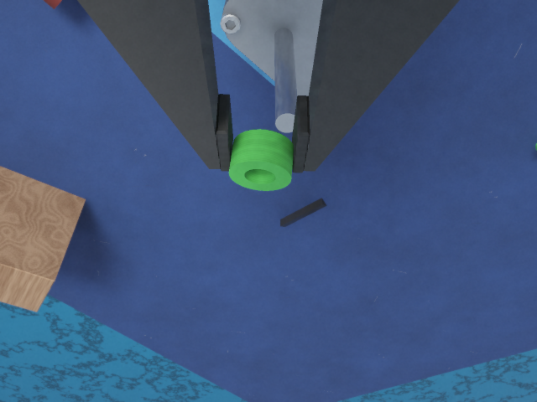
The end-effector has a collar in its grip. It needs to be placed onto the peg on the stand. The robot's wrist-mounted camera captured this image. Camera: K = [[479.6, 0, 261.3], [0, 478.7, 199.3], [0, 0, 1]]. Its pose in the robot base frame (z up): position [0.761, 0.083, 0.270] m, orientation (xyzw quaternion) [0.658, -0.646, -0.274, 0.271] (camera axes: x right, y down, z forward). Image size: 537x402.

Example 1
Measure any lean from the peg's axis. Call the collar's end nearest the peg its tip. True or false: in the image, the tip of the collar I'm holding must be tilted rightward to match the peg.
False

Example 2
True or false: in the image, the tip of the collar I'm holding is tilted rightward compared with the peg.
True

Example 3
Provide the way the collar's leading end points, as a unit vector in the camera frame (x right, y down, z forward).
[0.10, -0.90, 0.42]

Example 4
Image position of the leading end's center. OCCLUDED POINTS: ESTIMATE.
(263, 145)

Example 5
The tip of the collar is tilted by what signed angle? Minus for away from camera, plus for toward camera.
+20°

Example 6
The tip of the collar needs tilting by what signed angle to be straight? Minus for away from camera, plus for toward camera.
-20°

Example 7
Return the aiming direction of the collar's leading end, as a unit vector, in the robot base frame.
[0.34, -0.09, -0.94]

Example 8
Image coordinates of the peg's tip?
(287, 123)

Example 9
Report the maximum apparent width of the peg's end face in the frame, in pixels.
24 px

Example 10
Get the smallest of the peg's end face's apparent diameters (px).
19 px

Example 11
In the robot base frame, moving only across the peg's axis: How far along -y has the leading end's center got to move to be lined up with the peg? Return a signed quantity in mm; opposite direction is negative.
+6.2

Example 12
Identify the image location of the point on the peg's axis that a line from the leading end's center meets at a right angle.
(289, 164)

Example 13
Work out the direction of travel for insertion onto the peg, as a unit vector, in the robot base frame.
[0.00, 0.00, -1.00]

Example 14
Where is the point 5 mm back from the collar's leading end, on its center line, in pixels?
(261, 164)

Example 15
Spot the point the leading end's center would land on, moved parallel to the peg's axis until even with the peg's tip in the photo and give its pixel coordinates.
(264, 104)

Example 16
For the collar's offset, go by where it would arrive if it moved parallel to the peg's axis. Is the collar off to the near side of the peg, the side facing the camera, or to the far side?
near

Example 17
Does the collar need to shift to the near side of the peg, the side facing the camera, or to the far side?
far
